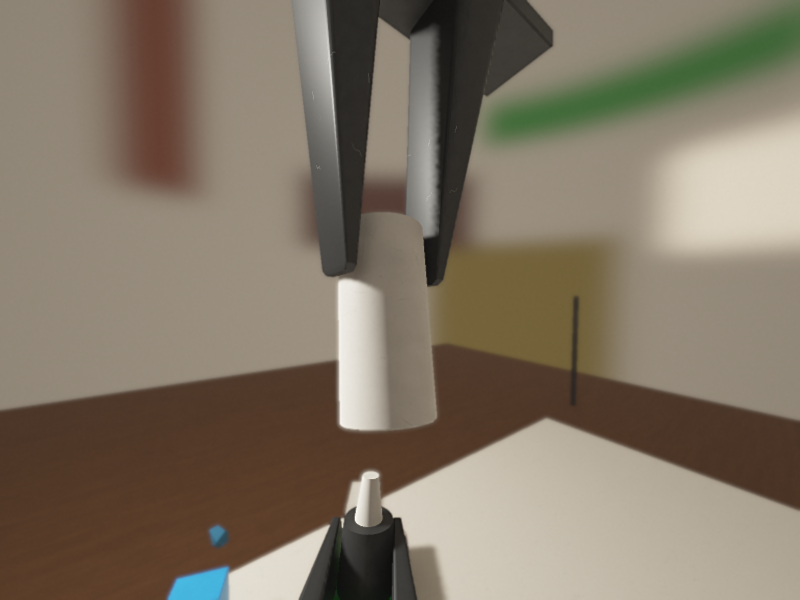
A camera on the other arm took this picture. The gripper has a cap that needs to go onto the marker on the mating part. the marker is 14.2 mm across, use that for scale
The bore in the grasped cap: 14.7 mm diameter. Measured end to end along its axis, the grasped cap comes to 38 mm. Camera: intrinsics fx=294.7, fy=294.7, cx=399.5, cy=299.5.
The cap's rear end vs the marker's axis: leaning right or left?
left
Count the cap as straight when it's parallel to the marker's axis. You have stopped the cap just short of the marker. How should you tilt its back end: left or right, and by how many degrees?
Right, 5°
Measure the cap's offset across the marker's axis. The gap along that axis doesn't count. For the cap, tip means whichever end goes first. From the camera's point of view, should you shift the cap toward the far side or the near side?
The far side
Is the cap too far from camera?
No
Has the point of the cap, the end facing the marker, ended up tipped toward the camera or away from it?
Toward the camera
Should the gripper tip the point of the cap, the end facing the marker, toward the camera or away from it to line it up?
Away from it
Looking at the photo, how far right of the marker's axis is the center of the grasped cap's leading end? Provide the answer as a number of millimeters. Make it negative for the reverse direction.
3.4
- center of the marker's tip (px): (370, 475)
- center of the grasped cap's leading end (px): (389, 420)
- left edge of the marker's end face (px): (362, 475)
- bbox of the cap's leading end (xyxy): [340, 412, 437, 431]
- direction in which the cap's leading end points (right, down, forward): [0.06, 0.98, -0.21]
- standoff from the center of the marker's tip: 20.7 mm
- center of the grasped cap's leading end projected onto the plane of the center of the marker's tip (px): (383, 539)
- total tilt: 8 degrees
